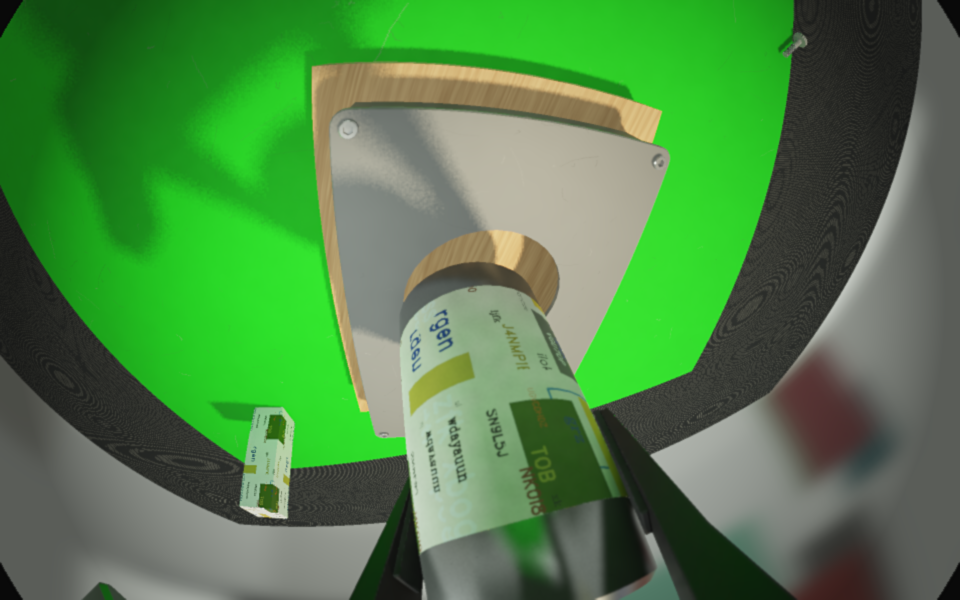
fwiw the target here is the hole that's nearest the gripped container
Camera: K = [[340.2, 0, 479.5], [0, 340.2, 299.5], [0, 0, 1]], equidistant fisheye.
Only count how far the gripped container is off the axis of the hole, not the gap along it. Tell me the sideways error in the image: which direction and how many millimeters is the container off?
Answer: Left, 7.5 mm
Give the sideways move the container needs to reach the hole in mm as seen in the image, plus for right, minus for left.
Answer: +7.5 mm
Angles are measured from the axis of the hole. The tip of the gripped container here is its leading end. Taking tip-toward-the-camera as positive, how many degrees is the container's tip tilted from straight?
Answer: -2 degrees
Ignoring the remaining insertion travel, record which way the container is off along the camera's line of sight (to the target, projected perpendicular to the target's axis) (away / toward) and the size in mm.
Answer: Away, 5.1 mm
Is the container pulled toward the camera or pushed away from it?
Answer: pushed
